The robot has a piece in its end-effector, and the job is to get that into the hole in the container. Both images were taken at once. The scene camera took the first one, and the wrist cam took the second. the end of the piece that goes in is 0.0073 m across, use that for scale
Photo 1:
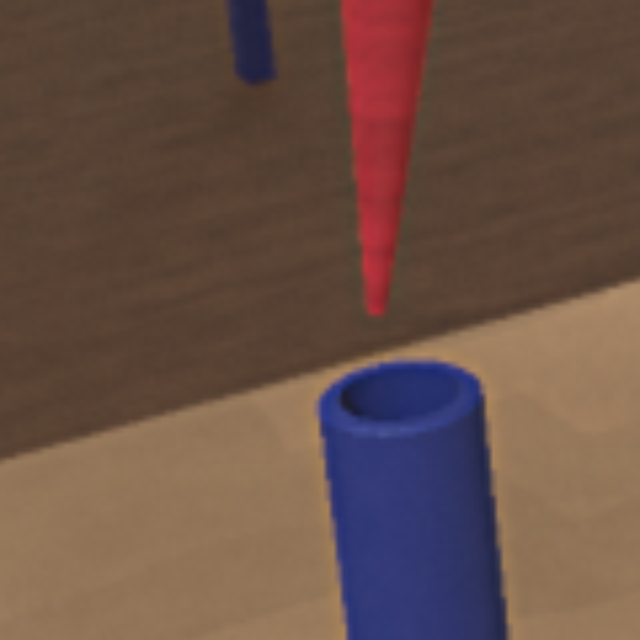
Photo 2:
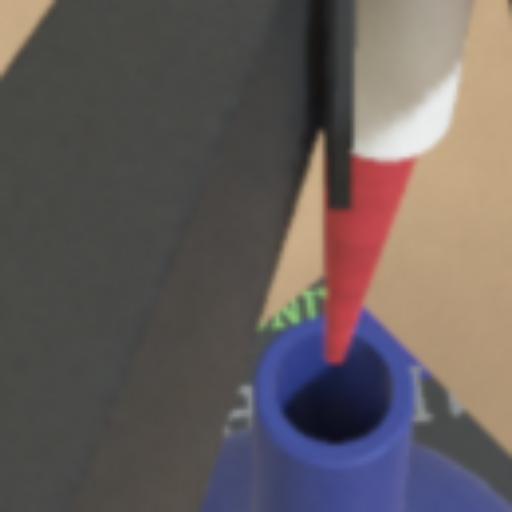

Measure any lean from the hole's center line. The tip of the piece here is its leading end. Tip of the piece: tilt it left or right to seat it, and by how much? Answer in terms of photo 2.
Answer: Right by 4°

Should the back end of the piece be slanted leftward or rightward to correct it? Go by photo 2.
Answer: It should be slanted leftward.

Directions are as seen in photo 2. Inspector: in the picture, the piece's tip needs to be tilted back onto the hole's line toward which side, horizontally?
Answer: Right

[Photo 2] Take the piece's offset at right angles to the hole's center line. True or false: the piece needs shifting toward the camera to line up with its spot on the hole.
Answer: False

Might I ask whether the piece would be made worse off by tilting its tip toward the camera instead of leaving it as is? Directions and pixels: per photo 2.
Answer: Yes

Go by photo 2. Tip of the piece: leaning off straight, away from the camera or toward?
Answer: Toward
